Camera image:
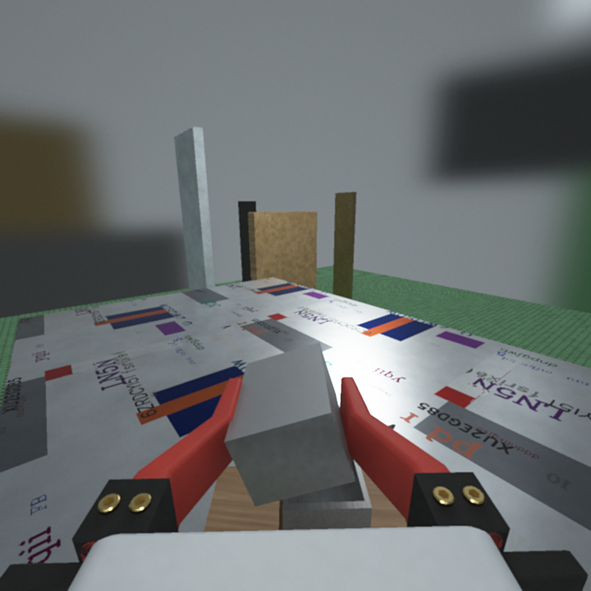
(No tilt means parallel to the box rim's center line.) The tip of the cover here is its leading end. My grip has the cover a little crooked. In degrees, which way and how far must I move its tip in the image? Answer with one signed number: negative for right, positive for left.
18°
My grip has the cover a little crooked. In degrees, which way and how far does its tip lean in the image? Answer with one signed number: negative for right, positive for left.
-18°
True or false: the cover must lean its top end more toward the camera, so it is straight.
False
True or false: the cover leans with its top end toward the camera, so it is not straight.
True
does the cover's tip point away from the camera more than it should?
yes
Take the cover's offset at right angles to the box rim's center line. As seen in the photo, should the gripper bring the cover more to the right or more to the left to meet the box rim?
It should bring it more to the right.
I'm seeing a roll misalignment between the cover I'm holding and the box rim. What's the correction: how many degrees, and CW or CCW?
2° CCW
